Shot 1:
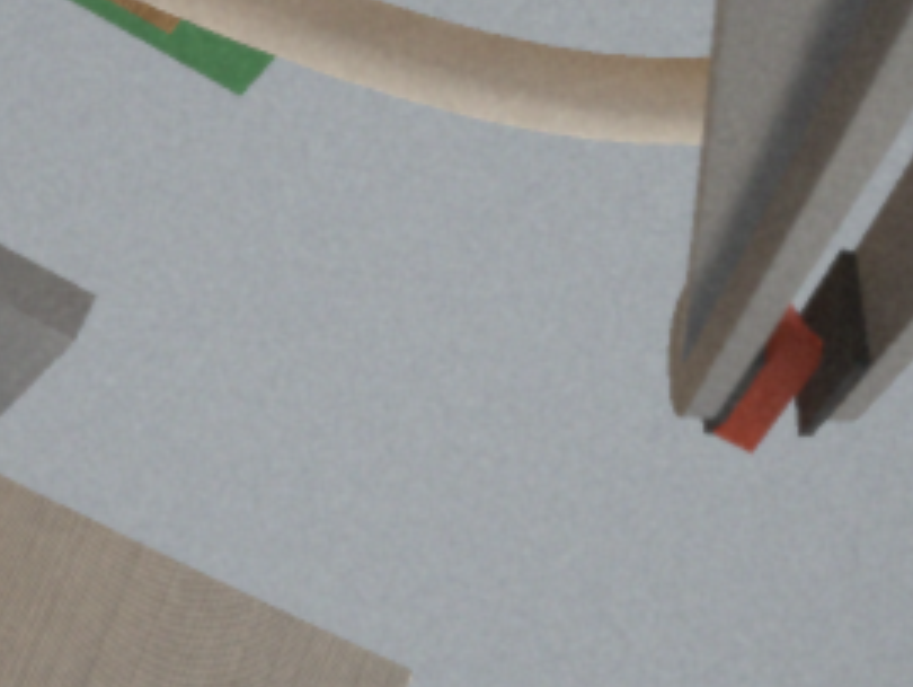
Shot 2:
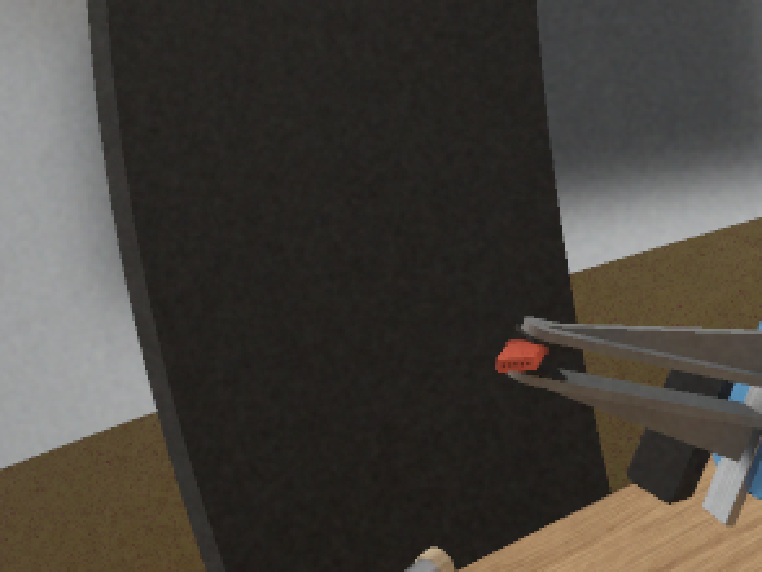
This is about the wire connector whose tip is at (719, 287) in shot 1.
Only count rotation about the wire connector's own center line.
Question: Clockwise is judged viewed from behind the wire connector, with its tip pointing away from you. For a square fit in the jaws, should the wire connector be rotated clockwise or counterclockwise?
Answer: Counterclockwise

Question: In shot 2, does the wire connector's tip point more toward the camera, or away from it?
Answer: Toward

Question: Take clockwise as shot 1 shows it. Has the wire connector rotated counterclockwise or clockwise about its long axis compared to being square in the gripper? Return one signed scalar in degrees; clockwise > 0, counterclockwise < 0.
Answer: 27

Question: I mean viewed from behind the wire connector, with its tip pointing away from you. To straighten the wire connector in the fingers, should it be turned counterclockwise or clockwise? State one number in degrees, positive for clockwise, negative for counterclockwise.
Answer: -27
